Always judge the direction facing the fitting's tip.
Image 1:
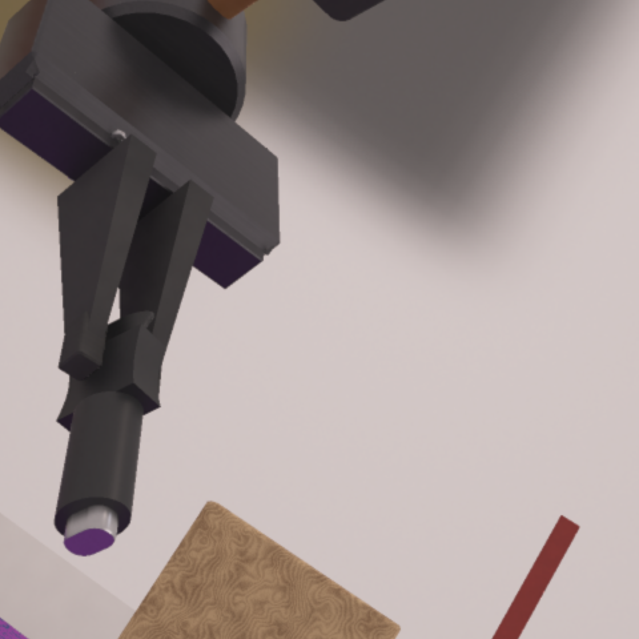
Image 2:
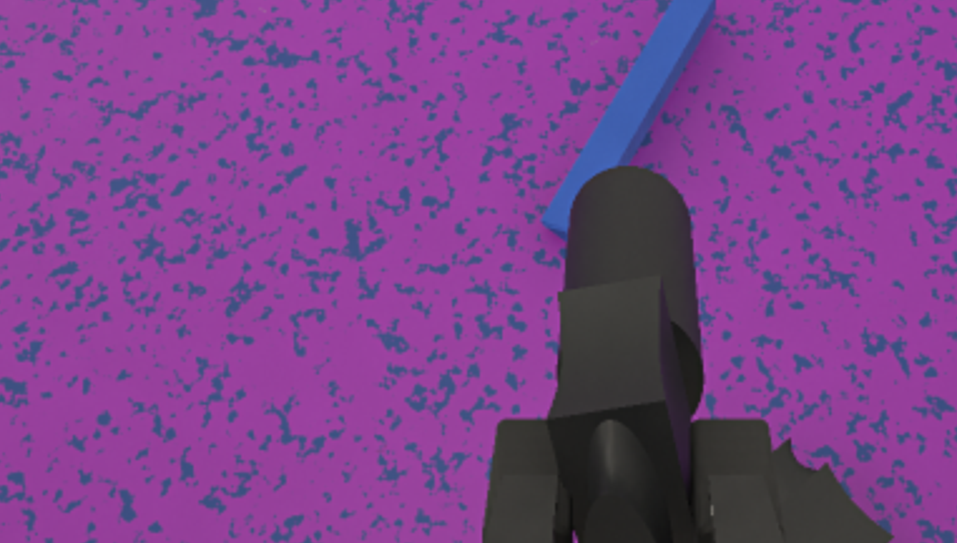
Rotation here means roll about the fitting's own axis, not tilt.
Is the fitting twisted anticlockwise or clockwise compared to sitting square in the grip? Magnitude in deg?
Clockwise, 11 degrees
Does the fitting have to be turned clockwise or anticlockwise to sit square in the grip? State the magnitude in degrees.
Anticlockwise, 11 degrees
